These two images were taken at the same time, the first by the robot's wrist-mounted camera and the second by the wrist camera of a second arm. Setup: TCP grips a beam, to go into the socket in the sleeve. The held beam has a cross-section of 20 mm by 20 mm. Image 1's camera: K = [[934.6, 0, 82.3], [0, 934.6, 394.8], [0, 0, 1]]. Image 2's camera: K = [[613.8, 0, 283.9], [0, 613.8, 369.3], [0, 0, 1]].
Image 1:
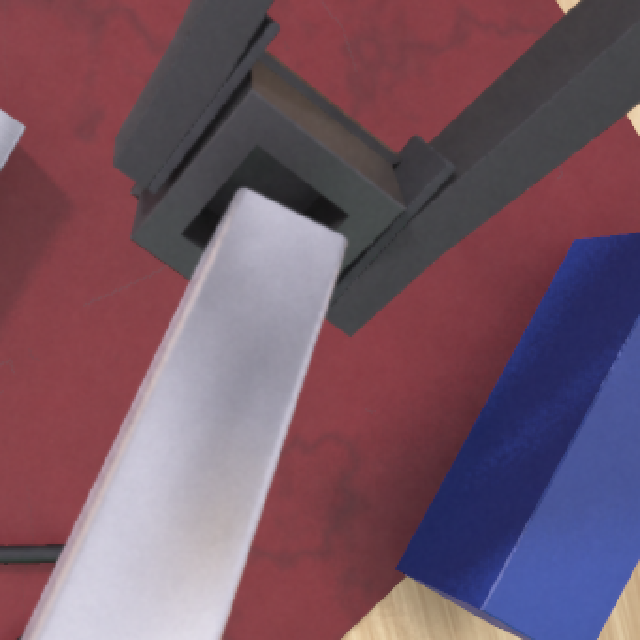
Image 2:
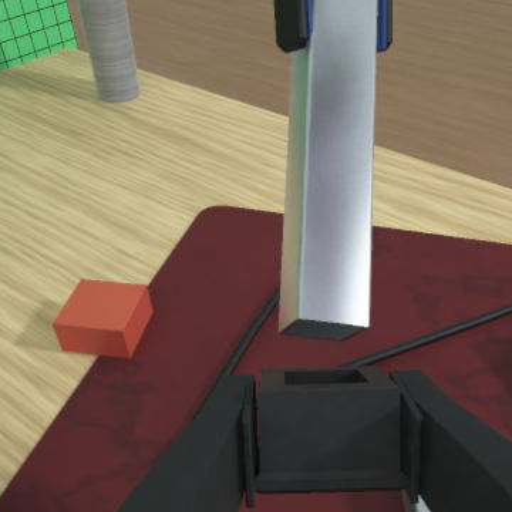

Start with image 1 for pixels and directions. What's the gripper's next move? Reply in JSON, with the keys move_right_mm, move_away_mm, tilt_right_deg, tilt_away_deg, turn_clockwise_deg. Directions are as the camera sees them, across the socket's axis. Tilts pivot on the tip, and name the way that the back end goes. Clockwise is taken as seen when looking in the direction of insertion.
{"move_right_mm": -0.9, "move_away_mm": 0.4, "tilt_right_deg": 15, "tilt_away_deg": -11, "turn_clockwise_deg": 15}
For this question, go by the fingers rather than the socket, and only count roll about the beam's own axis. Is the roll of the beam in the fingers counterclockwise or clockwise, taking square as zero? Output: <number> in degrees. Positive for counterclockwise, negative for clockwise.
-16
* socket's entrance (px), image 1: (263, 225)
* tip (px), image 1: (269, 254)
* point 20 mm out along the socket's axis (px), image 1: (265, 276)
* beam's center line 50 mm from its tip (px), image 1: (181, 475)
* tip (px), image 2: (322, 330)
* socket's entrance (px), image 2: (323, 376)
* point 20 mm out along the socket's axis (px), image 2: (322, 303)
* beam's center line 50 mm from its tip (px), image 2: (328, 158)
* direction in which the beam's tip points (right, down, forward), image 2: [-0.05, 0.99, -0.16]
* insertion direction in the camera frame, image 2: [0.02, 0.99, 0.16]
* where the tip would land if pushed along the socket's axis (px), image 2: (322, 377)
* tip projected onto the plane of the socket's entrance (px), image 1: (268, 222)
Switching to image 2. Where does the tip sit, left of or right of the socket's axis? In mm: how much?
left, 0.3 mm
